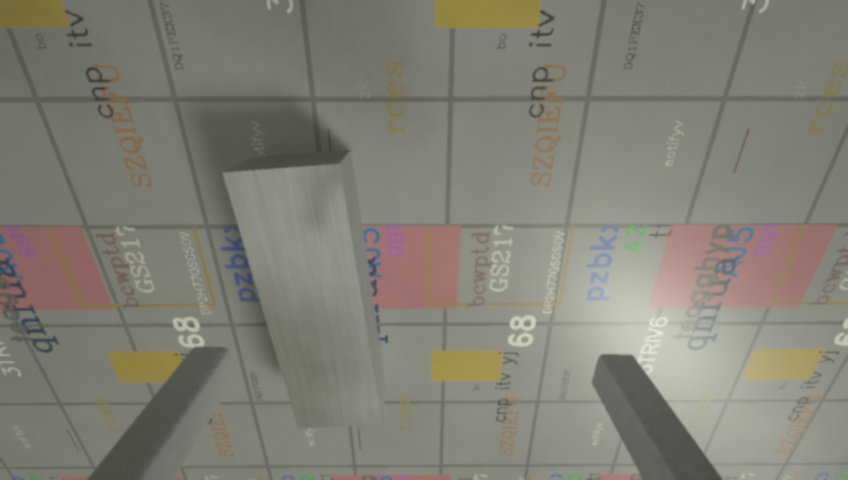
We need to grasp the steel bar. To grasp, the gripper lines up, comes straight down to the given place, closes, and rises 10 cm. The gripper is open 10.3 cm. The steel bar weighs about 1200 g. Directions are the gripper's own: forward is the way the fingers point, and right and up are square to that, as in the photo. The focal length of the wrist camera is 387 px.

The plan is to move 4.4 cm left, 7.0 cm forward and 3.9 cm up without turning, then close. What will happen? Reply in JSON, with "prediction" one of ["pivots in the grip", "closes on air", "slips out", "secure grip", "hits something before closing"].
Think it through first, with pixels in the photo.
Open fingertips: (183, 163) and (437, 170)
Their height above the table: 1.1 cm
Way in: clear.
The fingers overlap it by 1.5 cm from their tips.
Width at the pads: 4.3 cm
Once gripped, the pads press on it head-on.
Weight: about 1200 g
Center of mass: (321, 302), 6.5 cm horizontally from the middle of where it's gripped
That's more twist than the pads can resist.
Answer: {"prediction": "pivots in the grip"}
